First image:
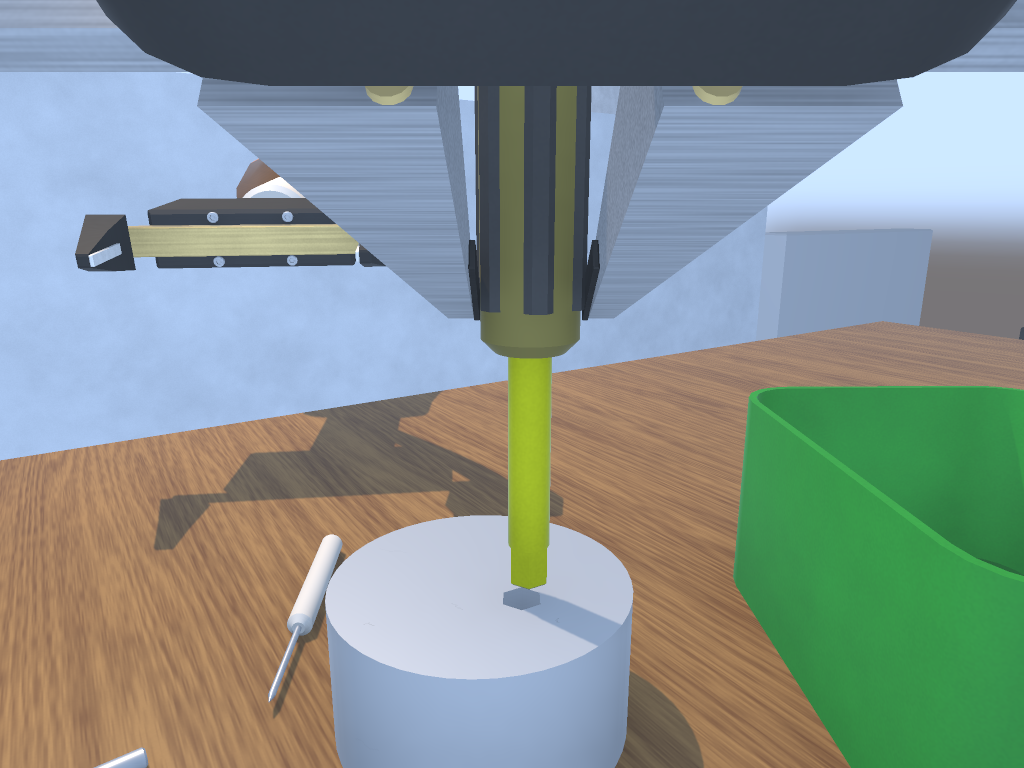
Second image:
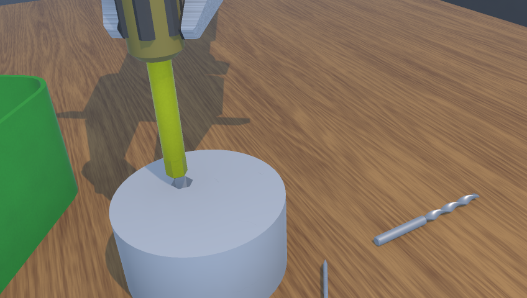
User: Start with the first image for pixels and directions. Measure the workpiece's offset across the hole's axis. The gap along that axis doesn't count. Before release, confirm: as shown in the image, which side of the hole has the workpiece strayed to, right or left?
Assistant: Right
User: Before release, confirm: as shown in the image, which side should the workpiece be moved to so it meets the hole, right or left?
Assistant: Left
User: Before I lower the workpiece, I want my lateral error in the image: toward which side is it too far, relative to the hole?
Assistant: The right.
